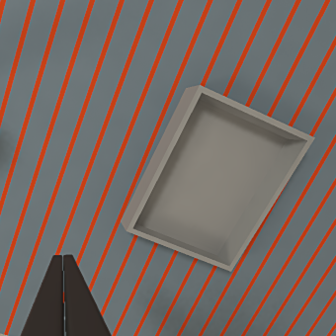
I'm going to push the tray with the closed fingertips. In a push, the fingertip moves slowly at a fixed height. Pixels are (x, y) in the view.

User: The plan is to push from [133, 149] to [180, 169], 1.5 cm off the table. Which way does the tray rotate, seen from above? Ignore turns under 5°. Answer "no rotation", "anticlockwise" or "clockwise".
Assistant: no rotation
